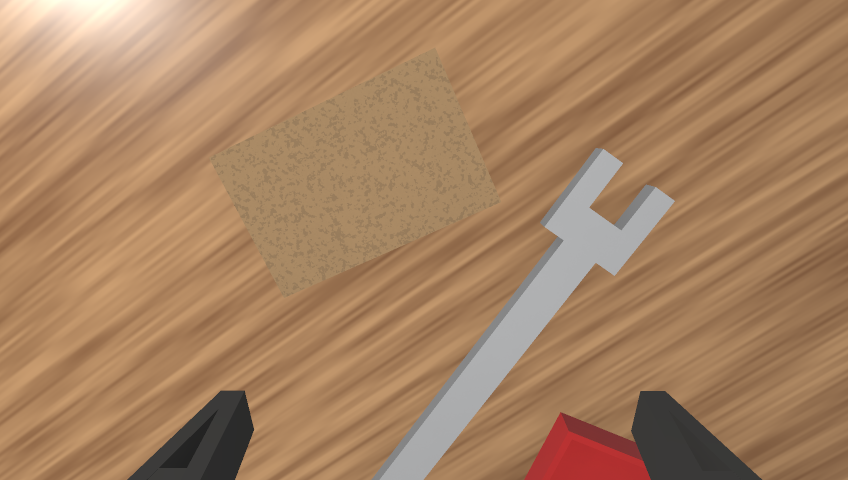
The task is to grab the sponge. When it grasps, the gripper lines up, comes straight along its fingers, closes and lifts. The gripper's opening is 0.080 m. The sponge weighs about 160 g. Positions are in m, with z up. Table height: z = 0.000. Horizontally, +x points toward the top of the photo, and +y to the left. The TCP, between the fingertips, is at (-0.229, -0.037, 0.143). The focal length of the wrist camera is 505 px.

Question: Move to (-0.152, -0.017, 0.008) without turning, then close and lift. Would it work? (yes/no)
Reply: no
